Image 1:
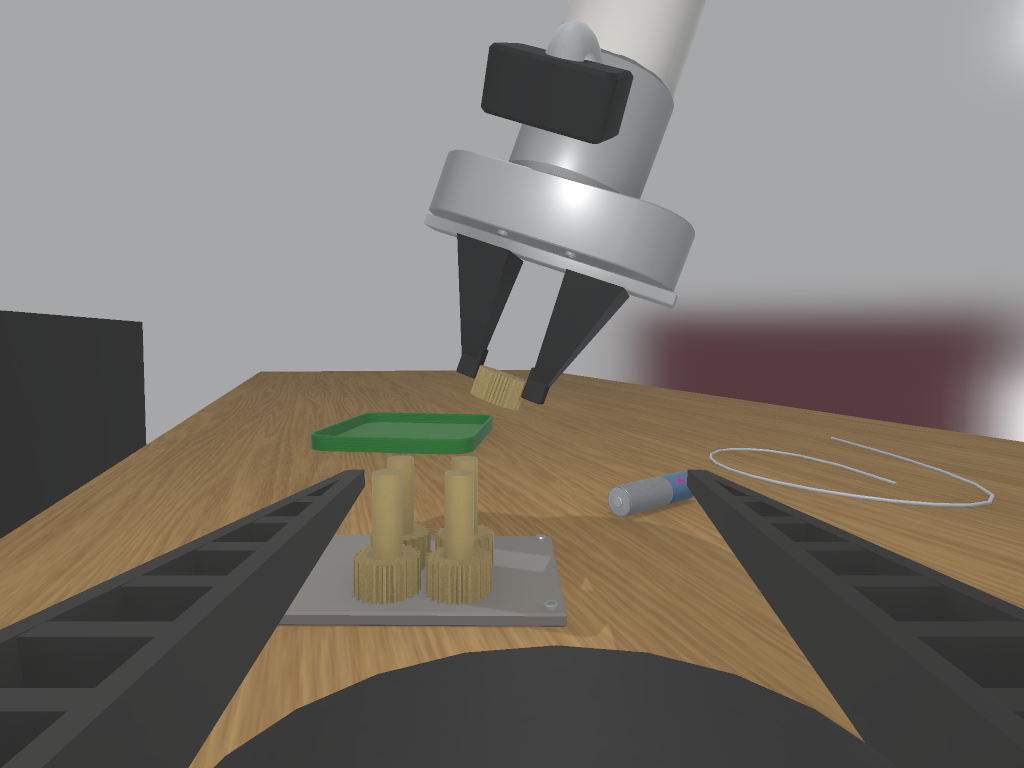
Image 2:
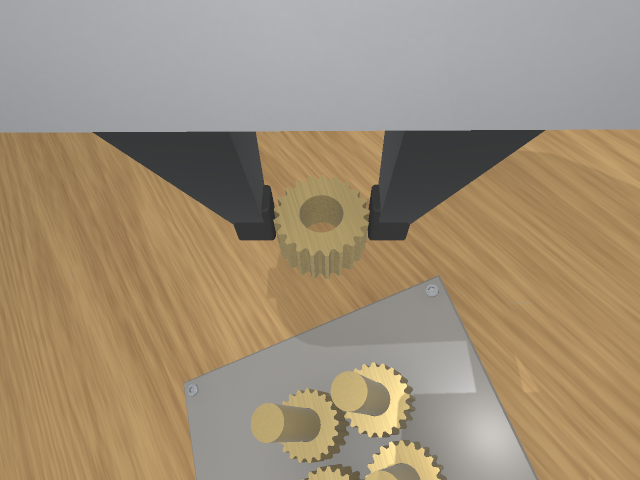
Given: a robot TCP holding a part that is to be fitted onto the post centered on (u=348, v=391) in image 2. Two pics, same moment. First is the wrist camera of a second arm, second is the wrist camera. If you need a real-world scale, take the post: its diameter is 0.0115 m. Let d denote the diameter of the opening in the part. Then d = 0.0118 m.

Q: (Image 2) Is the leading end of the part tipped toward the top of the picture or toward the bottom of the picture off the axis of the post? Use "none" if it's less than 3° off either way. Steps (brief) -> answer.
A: Leading end at (322, 239)
10 mm back along its center line: (321, 221)
If it were straight, that would be at (310, 225)
The difference has a component of 2.7 px toward the top of the picture
At about 3.24 px/mm, that's 2.7 / 3.24 = 0.8 mm
Its rear end leans asin(0.8 / 10) = 5° that way, so its leading end points toward the bottom of the picture
So: Down
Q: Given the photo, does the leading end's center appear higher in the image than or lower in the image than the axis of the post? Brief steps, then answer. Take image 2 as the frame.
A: Leading end at (322, 239), post at (348, 391)
Gap along the axis ≈ 21.1 mm
Pushed straight on, it lands at (343, 263)
Its miss has a component of 127.1 px toward the top of the picture
Scale that way ≈ 3.11 px/mm
Offset = 127.1 / 3.11 = 40.9 mm
So: Higher
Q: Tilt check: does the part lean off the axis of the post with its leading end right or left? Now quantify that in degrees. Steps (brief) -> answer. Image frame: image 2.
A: Leading end at (322, 239)
10 mm back along its center line: (321, 221)
If it were straight, that would be at (310, 225)
The difference has a component of 11.0 px right
At about 3.44 px/mm, that's 11.0 / 3.44 = 3.2 mm
Its rear end leans asin(3.2 / 10) = 19° that way, so its leading end points left
So: 19° left
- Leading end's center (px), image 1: (494, 400)
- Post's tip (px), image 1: (464, 458)
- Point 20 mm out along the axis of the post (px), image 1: (465, 412)
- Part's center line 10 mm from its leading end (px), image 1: (501, 382)
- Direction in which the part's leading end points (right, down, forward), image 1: [-0.34, 0.94, 0.08]
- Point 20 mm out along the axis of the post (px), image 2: (326, 384)
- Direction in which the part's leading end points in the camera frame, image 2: [0.02, 0.49, 0.87]
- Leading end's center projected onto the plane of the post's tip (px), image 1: (494, 443)
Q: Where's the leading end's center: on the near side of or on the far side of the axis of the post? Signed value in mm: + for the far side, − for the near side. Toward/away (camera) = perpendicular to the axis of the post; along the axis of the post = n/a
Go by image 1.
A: 38.5
